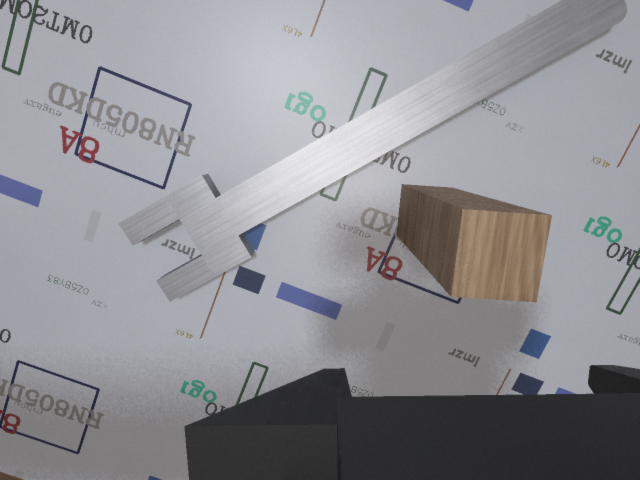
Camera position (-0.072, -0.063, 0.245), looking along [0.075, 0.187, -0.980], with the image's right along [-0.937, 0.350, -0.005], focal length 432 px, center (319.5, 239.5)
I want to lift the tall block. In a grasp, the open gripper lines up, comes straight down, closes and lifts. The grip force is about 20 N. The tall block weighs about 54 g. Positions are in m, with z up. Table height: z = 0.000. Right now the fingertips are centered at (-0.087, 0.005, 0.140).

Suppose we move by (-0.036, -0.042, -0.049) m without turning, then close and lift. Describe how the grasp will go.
The fingers miss it, and close on air.
